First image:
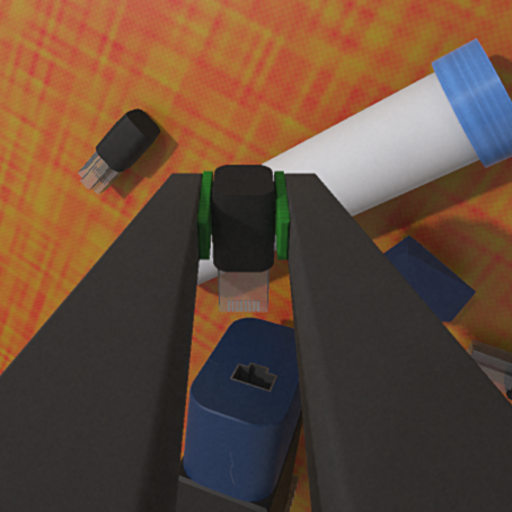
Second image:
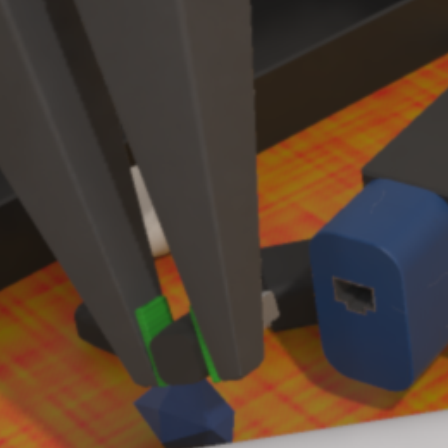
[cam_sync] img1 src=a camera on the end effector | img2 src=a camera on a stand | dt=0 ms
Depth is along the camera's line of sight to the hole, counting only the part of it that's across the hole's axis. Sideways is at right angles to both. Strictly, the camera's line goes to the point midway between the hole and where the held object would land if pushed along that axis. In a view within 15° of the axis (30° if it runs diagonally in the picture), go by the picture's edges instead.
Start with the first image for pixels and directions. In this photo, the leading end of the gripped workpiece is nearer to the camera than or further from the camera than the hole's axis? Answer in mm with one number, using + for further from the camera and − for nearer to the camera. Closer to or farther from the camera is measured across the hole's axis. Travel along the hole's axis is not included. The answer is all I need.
-23.5

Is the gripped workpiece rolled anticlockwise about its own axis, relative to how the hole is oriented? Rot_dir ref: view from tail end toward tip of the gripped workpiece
Yes

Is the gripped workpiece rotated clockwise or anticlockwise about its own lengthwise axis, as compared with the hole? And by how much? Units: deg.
Anticlockwise, 19.4°

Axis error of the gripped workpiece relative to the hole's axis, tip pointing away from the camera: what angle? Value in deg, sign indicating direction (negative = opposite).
11.7

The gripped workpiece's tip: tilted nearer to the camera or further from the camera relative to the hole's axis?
Further

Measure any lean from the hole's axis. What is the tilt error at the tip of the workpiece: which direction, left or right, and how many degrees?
Right, 5.1°

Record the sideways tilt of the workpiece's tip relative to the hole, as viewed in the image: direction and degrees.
Right, 5.1°

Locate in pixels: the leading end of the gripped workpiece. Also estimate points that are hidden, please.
[243, 302]

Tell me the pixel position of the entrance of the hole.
[253, 377]

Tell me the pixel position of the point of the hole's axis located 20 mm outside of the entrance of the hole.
[261, 322]

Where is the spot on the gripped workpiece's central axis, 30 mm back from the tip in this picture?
[243, 199]

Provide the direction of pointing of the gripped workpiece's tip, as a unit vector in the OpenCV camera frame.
[0.00, 0.85, 0.52]

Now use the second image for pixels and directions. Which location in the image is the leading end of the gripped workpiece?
[257, 304]

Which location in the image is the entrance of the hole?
[354, 294]

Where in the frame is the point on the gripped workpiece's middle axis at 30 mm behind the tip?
[187, 351]

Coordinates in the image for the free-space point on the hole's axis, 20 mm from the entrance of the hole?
[313, 335]

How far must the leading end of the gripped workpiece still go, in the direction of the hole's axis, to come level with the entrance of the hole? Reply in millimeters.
40.5 mm

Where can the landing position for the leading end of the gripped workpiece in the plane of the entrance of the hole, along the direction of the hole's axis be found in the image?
[345, 220]

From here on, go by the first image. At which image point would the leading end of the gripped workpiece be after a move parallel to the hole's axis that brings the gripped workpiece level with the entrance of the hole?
[227, 432]
